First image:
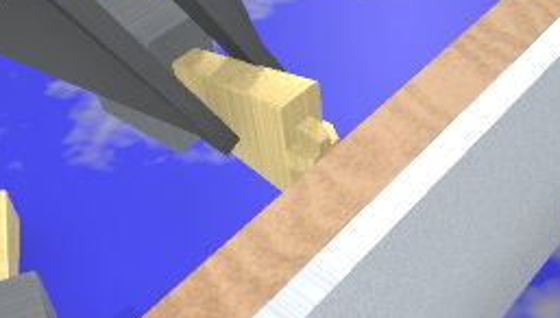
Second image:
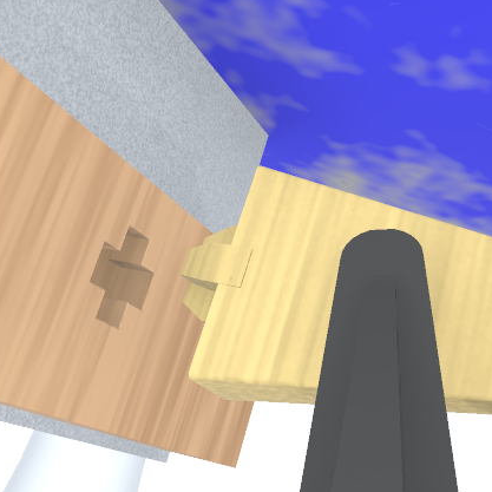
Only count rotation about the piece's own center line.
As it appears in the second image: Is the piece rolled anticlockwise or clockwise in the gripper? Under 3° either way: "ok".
anticlockwise

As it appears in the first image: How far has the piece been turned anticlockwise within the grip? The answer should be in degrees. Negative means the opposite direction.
-24

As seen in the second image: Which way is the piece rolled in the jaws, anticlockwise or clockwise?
anticlockwise
